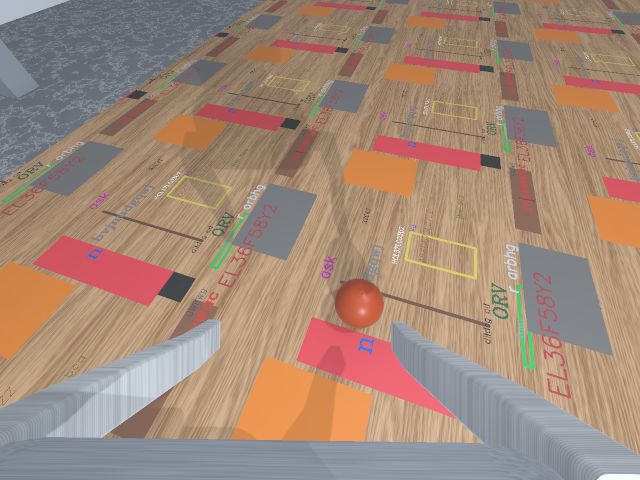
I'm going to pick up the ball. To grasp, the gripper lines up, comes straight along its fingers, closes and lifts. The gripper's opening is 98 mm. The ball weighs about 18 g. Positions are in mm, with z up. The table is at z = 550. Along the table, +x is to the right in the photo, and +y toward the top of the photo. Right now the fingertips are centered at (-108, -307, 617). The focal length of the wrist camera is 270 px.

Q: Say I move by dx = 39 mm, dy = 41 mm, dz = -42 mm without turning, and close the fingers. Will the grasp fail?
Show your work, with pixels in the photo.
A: Open fingertips: (296, 296) and (421, 297)
Their height above the table: 25 mm
Way in: clear.
The fingers overlap it by 16 mm from their tips.
Width at the pads: 37 mm
Once gripped, the pads press on it about 15° from head-on.
Weight: about 18 g
Center of mass: (358, 302)
The pads can hold that.
Answer: No

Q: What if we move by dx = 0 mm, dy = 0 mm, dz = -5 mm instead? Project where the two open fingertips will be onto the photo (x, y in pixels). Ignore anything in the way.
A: (223, 336) and (389, 338)

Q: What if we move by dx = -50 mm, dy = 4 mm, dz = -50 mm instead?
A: (174, 347) and (307, 349)

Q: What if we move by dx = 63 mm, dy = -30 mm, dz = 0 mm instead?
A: (330, 393) and (524, 395)

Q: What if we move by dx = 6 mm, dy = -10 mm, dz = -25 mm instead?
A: (239, 362) and (395, 363)
